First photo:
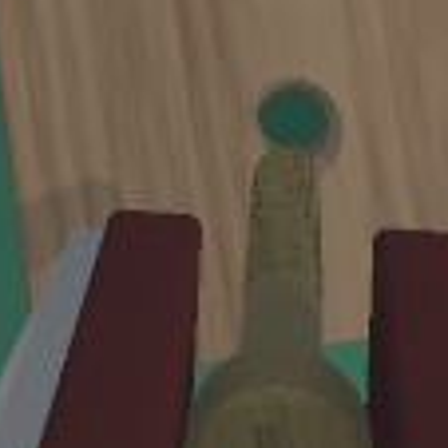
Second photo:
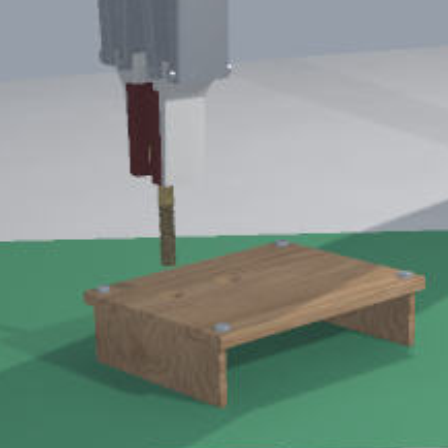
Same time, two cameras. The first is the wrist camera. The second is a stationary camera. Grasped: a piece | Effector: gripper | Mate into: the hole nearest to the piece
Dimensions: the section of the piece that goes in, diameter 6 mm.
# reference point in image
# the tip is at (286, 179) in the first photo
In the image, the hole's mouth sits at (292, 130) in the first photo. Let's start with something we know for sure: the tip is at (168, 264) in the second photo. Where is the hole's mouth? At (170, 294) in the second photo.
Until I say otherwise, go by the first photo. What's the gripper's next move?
It's lined up and straight, so guide it straight in.
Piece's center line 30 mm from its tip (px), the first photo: (280, 361)
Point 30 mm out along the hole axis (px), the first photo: (288, 280)
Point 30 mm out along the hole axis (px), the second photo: (167, 215)
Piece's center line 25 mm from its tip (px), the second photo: (165, 198)
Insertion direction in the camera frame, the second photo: [0.04, 0.94, 0.34]
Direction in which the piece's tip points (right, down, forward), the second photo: [0.04, 0.94, 0.34]
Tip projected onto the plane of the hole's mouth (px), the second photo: (169, 294)
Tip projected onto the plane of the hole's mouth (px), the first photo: (287, 131)
